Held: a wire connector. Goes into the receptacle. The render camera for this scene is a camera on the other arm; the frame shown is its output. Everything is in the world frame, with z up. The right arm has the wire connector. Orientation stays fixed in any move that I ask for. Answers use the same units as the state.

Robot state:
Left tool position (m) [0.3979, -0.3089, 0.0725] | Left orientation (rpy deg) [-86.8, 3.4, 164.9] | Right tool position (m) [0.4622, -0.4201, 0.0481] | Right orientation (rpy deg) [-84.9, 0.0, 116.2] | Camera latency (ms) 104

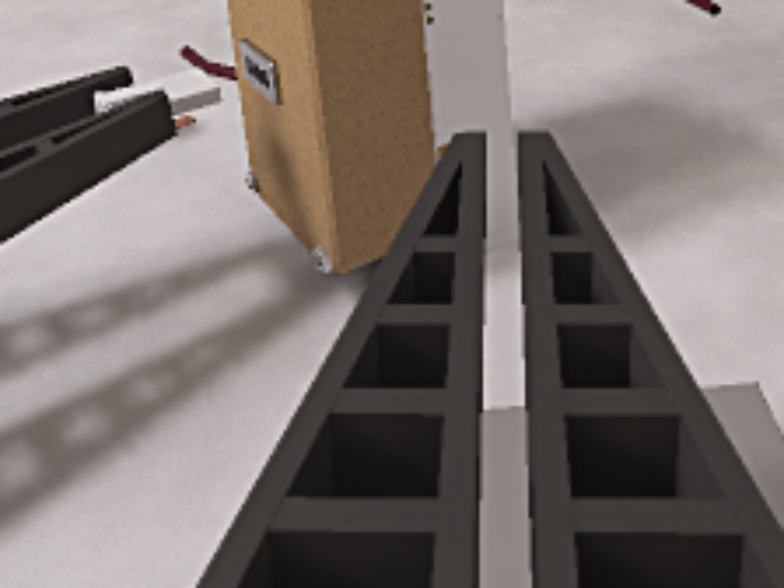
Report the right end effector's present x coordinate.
0.4622 m
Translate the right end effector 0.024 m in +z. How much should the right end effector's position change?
[0.0000, 0.0000, 0.0240]
